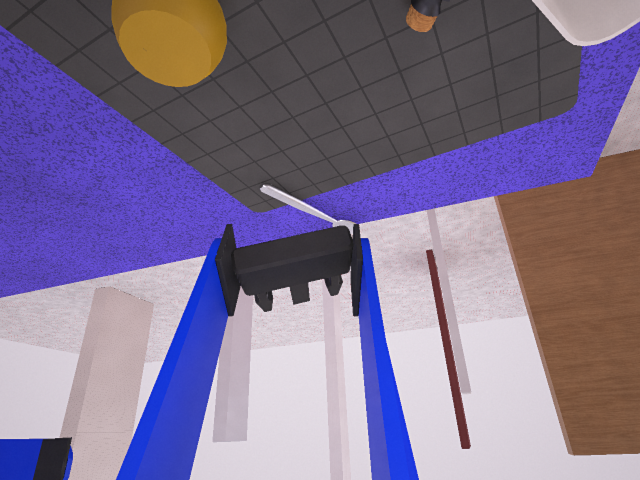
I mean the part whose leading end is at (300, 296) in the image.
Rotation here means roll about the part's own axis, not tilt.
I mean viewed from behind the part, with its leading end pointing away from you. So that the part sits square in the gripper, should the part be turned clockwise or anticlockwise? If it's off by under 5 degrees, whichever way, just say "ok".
Clockwise
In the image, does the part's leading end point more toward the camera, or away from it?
Away
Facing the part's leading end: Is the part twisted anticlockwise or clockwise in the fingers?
Clockwise
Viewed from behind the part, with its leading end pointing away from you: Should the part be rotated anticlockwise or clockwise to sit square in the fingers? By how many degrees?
14.2 degrees clockwise
